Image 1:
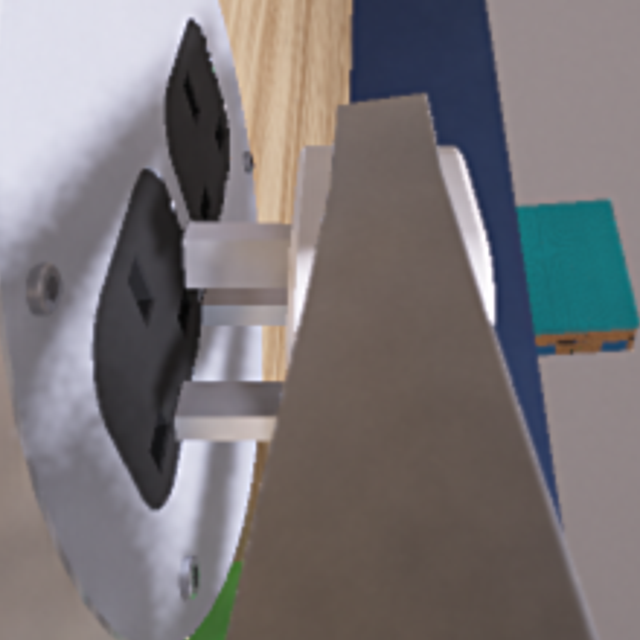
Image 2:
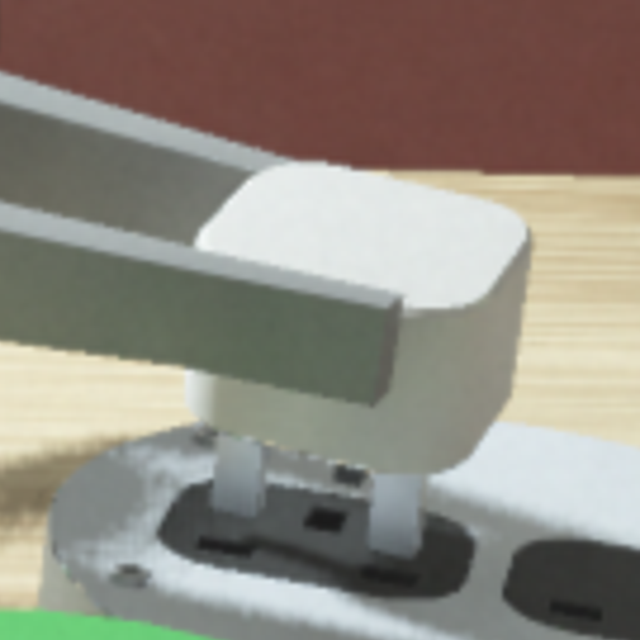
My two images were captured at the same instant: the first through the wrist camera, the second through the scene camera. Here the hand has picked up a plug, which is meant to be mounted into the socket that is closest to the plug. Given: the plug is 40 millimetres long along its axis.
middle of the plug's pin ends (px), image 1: (186, 299)
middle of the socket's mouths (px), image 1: (156, 326)
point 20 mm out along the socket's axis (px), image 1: (295, 308)
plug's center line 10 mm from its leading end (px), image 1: (257, 299)
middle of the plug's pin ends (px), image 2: (337, 498)
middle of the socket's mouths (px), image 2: (318, 537)
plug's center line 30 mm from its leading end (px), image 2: (360, 300)
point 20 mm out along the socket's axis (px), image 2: (338, 397)
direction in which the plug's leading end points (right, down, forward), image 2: [-0.07, 0.86, 0.51]
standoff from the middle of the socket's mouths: 4.9 mm
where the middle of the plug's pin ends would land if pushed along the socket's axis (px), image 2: (333, 531)
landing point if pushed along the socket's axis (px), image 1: (153, 303)
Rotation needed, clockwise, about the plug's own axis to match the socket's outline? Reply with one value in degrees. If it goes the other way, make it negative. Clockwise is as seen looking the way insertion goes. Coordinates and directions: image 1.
-9
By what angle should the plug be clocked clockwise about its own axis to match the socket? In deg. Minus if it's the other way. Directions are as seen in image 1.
-9
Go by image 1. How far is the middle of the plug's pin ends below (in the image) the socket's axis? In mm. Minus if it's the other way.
-3.2
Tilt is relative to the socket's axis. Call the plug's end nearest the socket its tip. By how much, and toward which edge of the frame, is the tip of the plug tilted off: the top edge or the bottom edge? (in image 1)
7° toward the top edge
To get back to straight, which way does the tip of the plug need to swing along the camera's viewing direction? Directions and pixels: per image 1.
Away from the camera
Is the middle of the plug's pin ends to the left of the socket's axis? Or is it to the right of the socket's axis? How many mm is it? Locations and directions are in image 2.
right, 1.8 mm
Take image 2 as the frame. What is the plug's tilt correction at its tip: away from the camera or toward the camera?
The tip needs 10° toward the camera.
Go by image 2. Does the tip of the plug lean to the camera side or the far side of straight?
It leans to the far side, by 10°.
